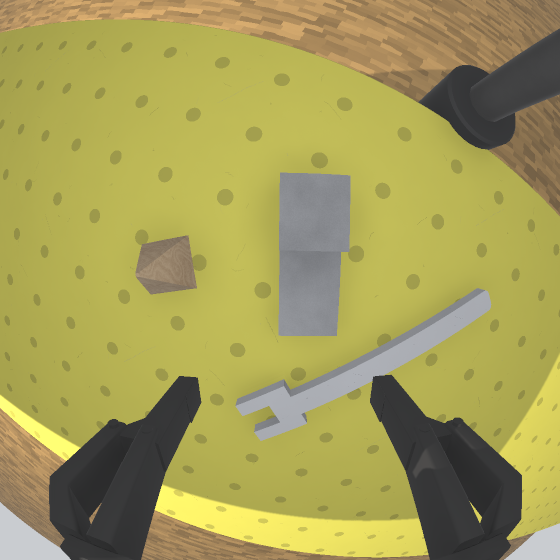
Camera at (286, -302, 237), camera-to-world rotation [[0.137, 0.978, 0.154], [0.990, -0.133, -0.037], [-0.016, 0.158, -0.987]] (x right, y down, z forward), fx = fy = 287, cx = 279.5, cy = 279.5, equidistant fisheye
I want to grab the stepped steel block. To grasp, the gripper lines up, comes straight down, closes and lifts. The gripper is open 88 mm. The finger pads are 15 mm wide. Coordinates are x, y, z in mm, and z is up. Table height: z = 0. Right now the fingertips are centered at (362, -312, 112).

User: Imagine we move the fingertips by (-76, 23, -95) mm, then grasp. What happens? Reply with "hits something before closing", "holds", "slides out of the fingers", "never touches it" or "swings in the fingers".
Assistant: holds

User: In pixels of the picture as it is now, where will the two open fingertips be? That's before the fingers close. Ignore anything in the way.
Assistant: (244, 232) and (358, 232)

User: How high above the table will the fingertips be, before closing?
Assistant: 18 mm

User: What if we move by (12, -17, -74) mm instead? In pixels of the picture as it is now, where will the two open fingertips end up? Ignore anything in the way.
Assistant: (208, 356) and (323, 356)

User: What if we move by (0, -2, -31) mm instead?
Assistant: (210, 365) and (355, 364)

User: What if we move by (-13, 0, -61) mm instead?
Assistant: (219, 329) and (346, 329)

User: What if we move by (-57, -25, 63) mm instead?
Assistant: (38, 325) and (336, 338)

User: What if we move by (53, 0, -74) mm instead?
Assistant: (239, 399) and (347, 398)

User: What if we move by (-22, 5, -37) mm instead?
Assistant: (216, 326) and (362, 325)

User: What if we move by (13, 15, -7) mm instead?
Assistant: (234, 401) and (393, 396)

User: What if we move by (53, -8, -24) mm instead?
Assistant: (217, 439) and (349, 438)
